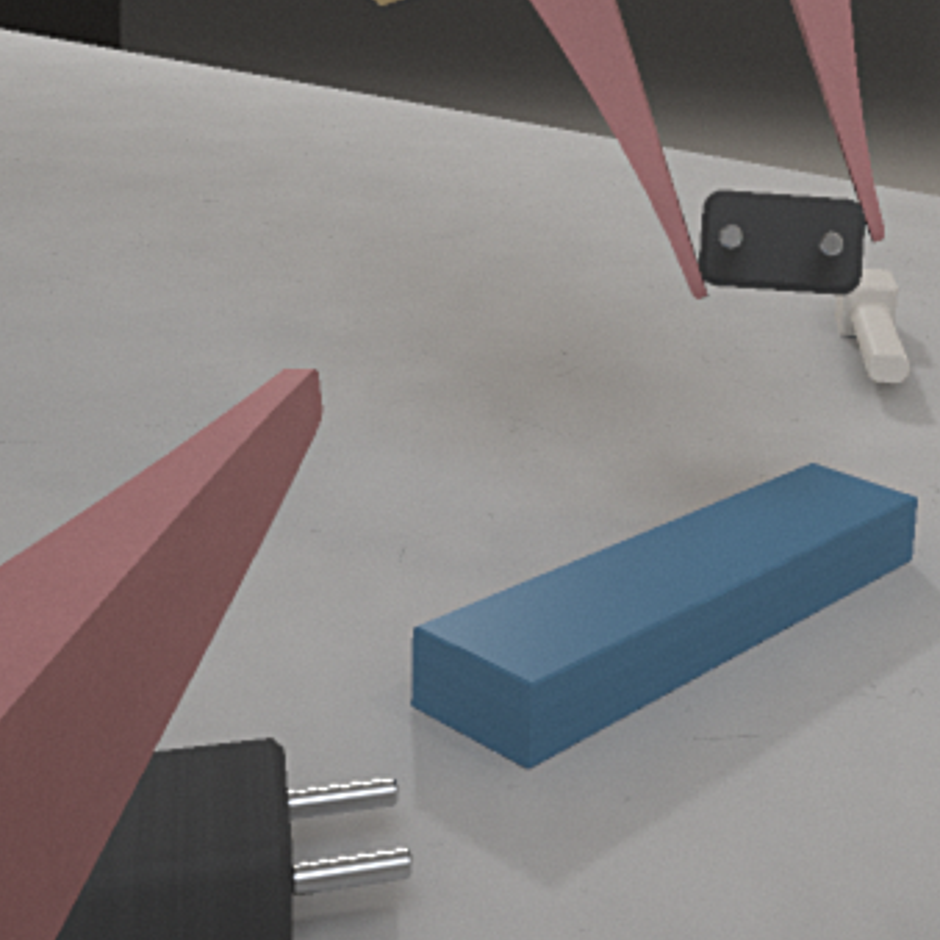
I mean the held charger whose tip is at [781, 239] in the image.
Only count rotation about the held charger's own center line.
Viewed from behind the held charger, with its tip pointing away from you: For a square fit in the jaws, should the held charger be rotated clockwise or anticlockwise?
clockwise

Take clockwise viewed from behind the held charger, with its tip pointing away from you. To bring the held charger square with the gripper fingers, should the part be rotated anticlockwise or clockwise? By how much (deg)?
clockwise, 22 degrees

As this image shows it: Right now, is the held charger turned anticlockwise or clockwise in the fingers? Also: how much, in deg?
clockwise, 22 degrees

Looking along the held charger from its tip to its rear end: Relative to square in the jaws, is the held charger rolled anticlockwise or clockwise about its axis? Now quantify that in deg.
clockwise, 22 degrees
